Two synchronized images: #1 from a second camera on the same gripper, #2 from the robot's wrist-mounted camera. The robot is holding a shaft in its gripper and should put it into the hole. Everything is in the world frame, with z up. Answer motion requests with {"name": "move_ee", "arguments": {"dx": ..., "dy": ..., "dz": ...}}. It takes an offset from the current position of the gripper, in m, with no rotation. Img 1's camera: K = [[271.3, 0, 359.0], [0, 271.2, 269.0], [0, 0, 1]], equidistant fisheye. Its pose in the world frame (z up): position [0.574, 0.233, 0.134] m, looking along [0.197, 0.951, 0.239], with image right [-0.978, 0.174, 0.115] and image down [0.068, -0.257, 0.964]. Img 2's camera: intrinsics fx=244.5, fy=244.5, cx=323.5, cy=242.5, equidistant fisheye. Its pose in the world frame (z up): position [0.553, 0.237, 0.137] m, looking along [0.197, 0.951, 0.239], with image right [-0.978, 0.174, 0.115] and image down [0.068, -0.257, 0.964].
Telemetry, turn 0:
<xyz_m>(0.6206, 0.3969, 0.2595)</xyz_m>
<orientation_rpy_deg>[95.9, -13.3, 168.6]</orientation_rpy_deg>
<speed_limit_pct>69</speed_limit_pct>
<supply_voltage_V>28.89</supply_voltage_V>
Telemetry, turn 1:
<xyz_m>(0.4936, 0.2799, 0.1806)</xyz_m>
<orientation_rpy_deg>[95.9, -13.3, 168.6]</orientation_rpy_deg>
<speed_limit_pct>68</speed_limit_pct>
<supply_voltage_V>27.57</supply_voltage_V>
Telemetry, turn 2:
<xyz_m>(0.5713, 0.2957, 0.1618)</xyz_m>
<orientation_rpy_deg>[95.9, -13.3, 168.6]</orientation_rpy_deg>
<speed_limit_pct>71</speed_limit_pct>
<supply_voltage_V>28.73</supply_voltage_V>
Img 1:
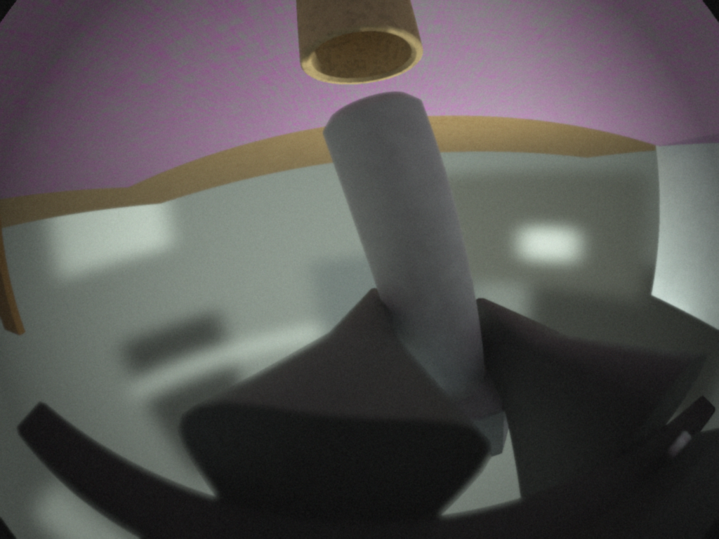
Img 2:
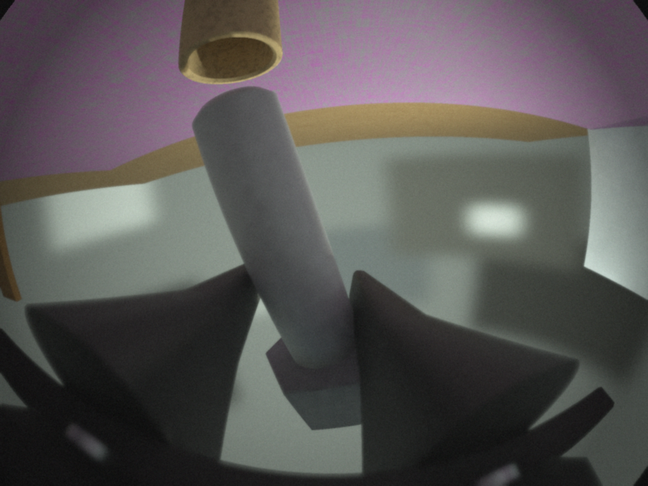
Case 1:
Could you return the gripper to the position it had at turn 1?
{"name": "move_ee", "arguments": {"dx": -0.0777, "dy": -0.0158, "dz": 0.0188}}

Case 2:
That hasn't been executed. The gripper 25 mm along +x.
{"name": "move_ee", "arguments": {"dx": 0.0250, "dy": 0.0000, "dz": 0.0000}}

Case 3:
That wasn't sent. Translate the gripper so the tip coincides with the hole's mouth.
{"name": "move_ee", "arguments": {"dx": 0.0000, "dy": 0.0000, "dz": -0.0109}}
